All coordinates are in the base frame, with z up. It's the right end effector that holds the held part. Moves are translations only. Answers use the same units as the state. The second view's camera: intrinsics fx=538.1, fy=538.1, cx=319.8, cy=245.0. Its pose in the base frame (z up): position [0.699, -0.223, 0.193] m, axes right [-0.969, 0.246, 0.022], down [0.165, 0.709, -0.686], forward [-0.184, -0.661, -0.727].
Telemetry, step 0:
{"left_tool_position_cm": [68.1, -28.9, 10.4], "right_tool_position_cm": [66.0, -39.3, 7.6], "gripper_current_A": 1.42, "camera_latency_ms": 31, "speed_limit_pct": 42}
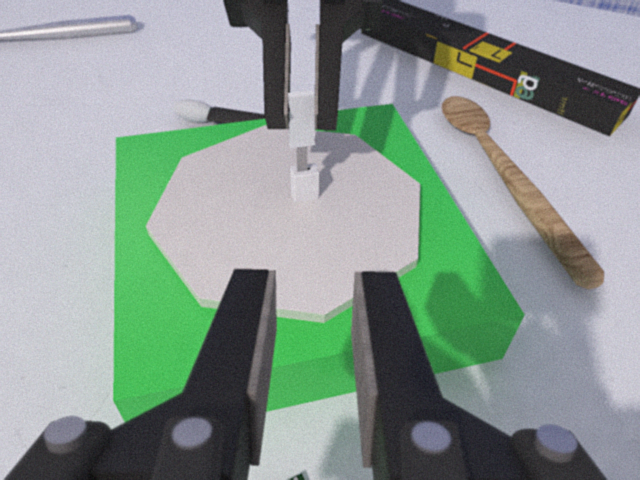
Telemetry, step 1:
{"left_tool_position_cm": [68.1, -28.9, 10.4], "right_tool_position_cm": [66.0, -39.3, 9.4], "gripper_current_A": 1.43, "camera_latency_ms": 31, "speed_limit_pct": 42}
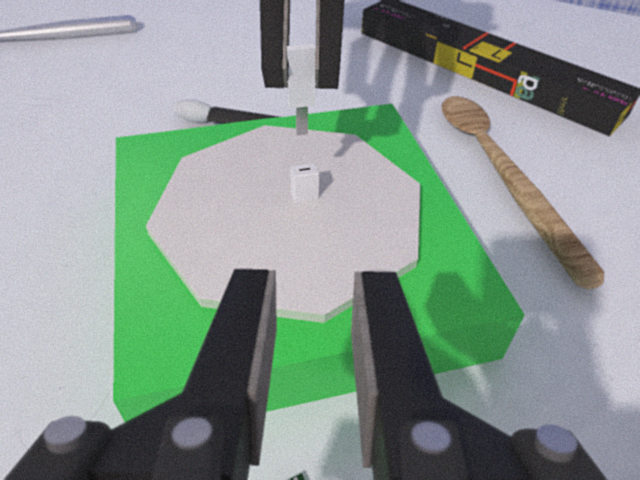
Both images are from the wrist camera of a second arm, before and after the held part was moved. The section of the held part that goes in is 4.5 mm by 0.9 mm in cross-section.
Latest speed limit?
42%
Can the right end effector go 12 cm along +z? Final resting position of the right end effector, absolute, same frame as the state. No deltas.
[66.0, -39.3, 21.4]
